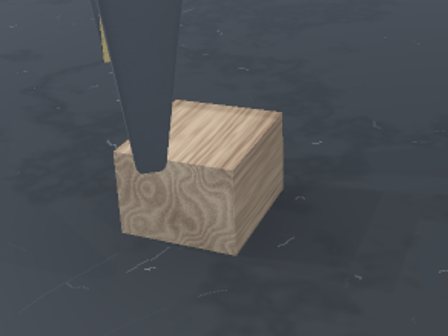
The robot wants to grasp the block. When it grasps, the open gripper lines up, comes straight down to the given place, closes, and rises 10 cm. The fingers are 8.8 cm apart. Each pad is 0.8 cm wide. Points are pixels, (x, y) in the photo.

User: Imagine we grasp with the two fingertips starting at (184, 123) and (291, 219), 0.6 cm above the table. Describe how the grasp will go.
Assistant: It slips out as the fingers close.
